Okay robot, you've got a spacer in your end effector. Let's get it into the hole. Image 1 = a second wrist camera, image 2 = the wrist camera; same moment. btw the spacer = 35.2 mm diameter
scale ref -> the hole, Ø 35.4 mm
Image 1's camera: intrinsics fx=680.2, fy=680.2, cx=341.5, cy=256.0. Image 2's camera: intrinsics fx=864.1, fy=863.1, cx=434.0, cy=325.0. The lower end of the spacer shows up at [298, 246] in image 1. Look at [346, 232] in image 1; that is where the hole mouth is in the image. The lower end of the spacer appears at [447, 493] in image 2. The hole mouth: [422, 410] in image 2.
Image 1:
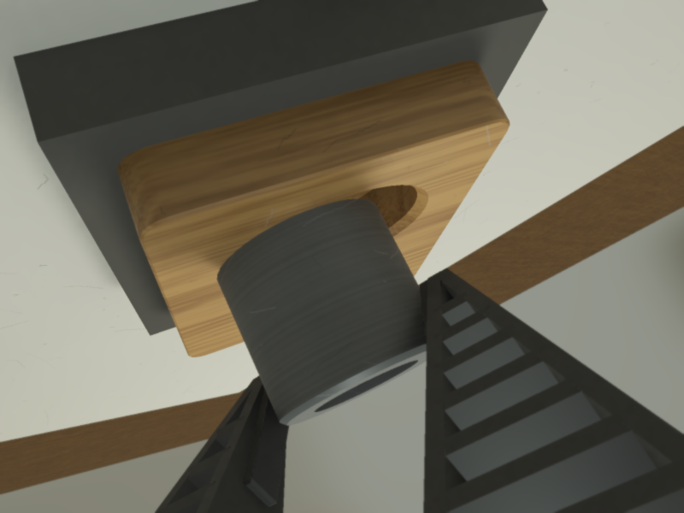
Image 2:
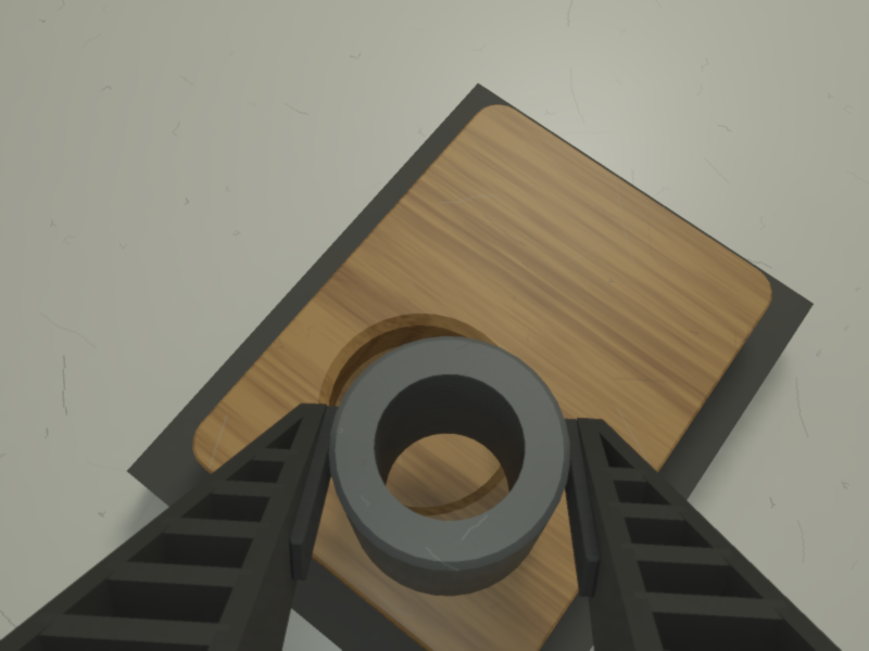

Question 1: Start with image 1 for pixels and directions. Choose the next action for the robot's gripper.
Tilt the spacer's tail end 4° to the left and 2° toward the viewer, pivoting on its leading end. Move the spacer 10.5 mm to the right and 12.8 mm away from the viewer. Then slide it straight in.
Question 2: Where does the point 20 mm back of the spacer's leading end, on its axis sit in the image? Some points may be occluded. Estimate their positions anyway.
[341, 335]
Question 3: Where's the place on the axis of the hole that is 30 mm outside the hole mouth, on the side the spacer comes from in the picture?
[400, 358]
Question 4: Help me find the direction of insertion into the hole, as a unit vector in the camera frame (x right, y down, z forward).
[-0.37, -0.88, 0.30]
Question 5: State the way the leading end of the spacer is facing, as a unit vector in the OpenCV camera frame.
[-0.43, -0.86, 0.26]
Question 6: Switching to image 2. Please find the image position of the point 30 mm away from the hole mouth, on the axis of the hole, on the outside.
[428, 360]
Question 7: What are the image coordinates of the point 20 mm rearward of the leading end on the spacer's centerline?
[448, 464]
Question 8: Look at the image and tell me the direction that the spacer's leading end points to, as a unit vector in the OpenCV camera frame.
[0.00, 0.40, 0.91]
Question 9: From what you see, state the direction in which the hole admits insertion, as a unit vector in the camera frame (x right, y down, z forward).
[-0.05, 0.35, 0.94]
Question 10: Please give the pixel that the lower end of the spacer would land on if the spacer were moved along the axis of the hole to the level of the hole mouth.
[445, 496]
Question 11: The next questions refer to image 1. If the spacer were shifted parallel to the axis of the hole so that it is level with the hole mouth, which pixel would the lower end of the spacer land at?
[293, 232]
